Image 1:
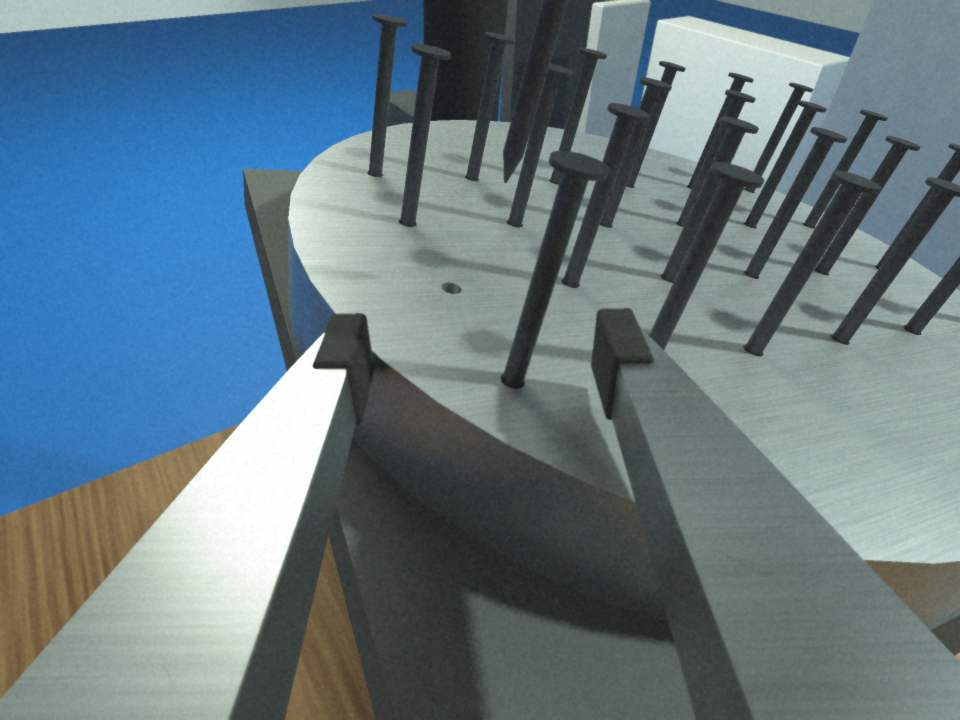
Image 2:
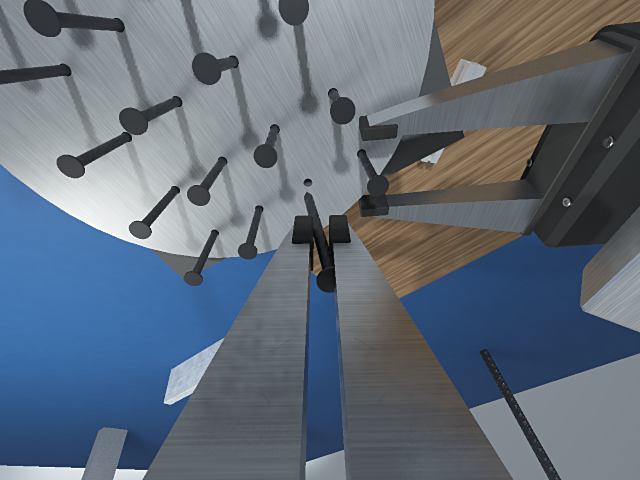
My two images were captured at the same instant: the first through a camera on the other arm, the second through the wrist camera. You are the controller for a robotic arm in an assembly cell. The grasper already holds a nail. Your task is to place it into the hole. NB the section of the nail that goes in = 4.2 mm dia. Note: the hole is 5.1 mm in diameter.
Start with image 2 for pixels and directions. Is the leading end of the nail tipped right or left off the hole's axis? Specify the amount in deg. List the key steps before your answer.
Leading end at (306, 192)
50 mm back along its center line: (323, 249)
If it were straight, that would be at (307, 254)
The difference has a component of 15.7 px right
At about 2.92 px/mm, that's 15.7 / 2.92 = 5.4 mm
Its rear end leans asin(5.4 / 50) = 6° that way, so its leading end points left
Final answer: left, 6°
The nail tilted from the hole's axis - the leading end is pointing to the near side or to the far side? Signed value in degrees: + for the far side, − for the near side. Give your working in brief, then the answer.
If it were straight, the nail would be seen about 25° from end-on
It's seen about 24° from end-on
Its rear end leans 25 - 24 = 1° to the near side, so its leading end points to the far side
Final answer: 1
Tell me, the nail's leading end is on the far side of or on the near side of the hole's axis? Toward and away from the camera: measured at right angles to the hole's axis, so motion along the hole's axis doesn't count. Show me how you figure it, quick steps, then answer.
Image 2: leading end at (306, 192), hole at (307, 182)
Image 1: leading end at (505, 182), hole at (451, 288)
Let g be the gap along the axis, d the offset away from image 2's camera, and s the offset to the right in image 2
s ≈ -0.7 mm
In image 2 it looks 4.5 mm out along the axis: 0.39 g + 0.92 d = 4.5
In image 1 it looks 23.9 mm out along the axis: 0.87 g + 0.02 d - 0.5 s = 23.9
Solving: g = 27.2 mm, d = -6.6 mm
Final answer: near side
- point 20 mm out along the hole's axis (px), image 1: (467, 209)
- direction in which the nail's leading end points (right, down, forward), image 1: [-0.22, 0.70, 0.67]
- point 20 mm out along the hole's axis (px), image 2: (308, 198)
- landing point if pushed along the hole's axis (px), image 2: (306, 171)
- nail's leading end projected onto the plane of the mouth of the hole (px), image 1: (479, 293)
